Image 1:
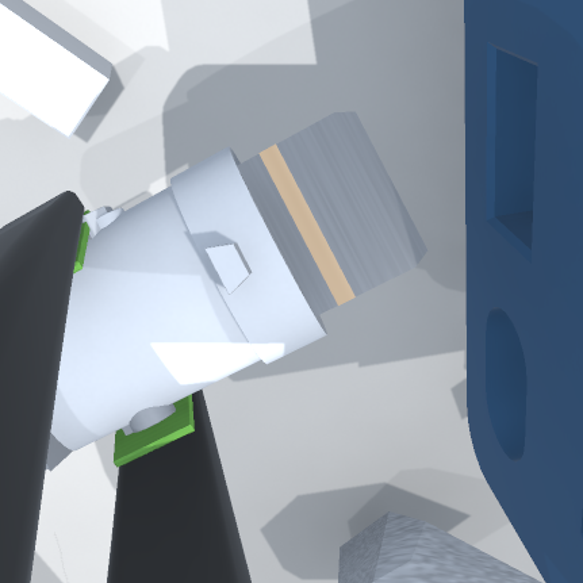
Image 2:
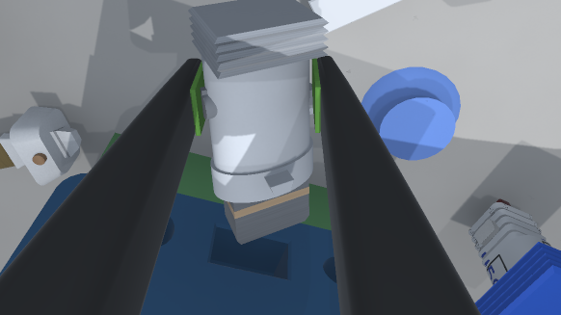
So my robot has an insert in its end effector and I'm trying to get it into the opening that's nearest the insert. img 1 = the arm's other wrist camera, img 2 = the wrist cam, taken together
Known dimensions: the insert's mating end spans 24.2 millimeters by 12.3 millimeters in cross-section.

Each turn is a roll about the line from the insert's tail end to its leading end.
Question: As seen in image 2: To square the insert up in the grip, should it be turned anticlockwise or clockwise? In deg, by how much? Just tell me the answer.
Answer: clockwise, 24 degrees
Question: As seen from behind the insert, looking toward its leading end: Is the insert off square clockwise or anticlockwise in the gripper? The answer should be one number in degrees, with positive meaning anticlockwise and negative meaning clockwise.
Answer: 24
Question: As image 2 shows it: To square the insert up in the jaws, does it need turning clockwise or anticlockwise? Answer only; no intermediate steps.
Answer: clockwise
